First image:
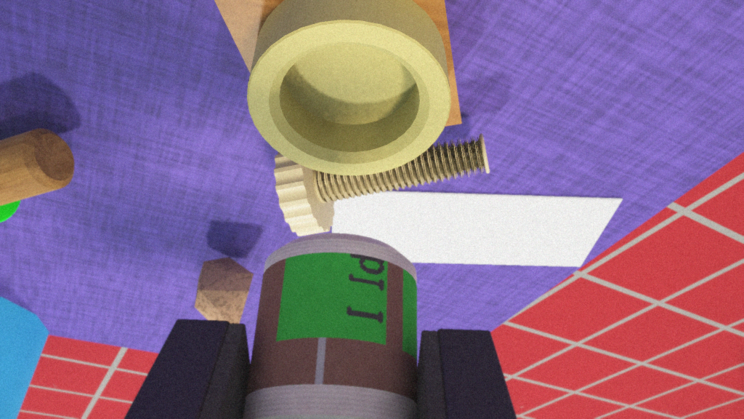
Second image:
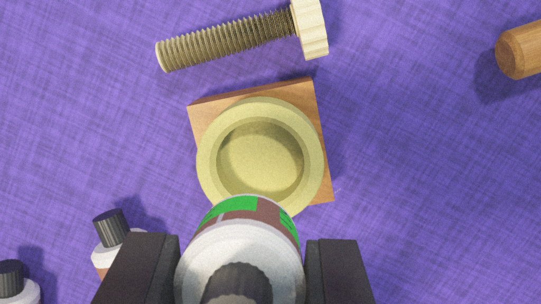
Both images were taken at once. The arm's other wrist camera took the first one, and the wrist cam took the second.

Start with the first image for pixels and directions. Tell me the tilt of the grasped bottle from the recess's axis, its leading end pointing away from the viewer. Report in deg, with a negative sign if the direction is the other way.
-8
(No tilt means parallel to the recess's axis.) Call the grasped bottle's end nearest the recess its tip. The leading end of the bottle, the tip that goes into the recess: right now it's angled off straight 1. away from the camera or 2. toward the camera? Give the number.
2
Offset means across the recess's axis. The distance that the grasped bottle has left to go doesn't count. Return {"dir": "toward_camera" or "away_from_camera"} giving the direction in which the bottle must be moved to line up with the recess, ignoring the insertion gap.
{"dir": "away_from_camera"}
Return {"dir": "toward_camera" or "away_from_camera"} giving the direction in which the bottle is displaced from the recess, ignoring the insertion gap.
{"dir": "toward_camera"}
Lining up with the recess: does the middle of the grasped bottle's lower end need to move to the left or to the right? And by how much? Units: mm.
0.5 mm right
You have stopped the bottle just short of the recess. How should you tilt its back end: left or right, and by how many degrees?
Right, 2°
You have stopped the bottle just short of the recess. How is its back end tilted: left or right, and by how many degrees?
Left, 2°
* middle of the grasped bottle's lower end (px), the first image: (341, 261)
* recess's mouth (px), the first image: (349, 109)
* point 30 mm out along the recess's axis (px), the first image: (345, 222)
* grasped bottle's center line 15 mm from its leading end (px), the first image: (335, 354)
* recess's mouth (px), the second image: (259, 166)
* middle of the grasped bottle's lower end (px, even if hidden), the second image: (248, 239)
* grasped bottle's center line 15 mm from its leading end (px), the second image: (243, 264)
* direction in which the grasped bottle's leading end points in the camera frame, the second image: [0.00, -0.13, 0.99]
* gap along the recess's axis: 42.0 mm
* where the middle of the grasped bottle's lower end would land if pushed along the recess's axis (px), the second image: (260, 181)
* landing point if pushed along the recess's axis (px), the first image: (347, 90)
